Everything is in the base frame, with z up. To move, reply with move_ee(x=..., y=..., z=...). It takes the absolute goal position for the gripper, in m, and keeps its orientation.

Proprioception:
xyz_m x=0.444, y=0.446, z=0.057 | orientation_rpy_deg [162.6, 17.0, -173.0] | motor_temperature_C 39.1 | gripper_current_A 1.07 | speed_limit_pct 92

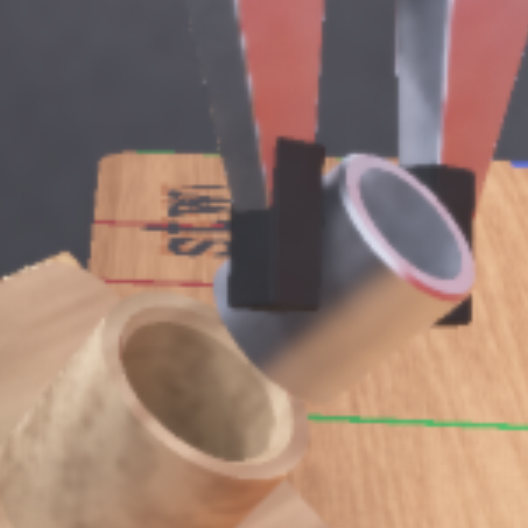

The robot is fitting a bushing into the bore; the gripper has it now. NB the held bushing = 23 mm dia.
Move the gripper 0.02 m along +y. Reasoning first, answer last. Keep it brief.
Now at x=0.444, y=0.446, z=0.057
Move by x=0.000, y=0.020, z=0.000
x: 0.444 + 0.000 = 0.444
y: 0.446 + 0.020 = 0.466
z: 0.057 + 0.000 = 0.057
So: move_ee(x=0.444, y=0.466, z=0.057)
